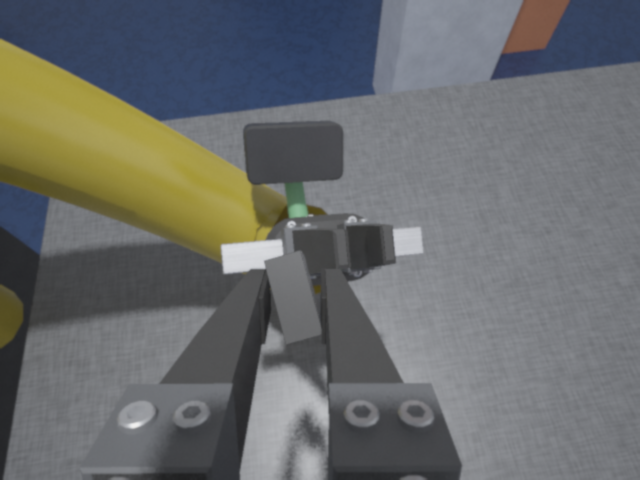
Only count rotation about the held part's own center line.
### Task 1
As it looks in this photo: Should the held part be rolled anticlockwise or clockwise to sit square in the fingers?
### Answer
Clockwise

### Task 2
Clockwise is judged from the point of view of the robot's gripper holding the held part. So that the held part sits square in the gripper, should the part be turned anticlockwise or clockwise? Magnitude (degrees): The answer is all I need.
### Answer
16° clockwise
